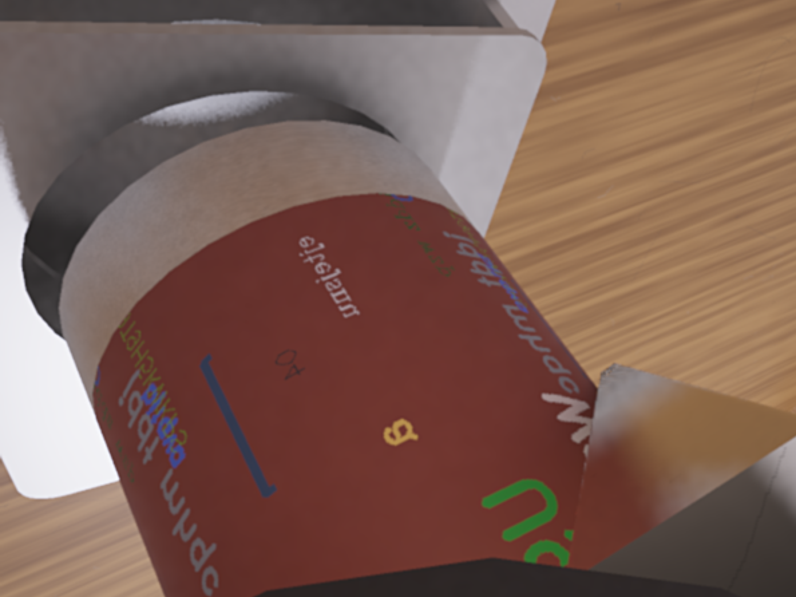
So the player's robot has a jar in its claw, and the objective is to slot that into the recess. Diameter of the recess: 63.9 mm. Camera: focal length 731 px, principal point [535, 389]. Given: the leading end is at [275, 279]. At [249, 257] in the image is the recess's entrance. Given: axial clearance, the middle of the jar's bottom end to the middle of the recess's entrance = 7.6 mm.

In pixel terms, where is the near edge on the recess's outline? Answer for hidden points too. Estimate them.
[177, 104]
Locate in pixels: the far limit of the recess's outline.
[294, 352]
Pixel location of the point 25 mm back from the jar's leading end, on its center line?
[342, 395]
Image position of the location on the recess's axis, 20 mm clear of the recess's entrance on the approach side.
[291, 349]
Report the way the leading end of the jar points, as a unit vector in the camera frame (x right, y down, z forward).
[-0.53, -0.75, 0.39]
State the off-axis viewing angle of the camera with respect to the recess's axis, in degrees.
49
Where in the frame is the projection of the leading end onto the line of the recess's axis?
[264, 290]
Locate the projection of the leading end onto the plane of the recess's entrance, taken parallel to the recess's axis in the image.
[260, 246]
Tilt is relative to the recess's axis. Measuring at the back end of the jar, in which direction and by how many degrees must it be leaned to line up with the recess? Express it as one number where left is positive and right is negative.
+4°
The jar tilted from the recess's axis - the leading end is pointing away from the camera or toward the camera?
Away
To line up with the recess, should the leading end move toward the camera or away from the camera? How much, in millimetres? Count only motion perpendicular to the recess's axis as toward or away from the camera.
1.7 mm away
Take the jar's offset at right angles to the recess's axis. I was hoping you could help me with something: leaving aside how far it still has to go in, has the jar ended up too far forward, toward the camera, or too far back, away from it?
forward
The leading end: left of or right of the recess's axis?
Right
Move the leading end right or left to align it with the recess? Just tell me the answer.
Left
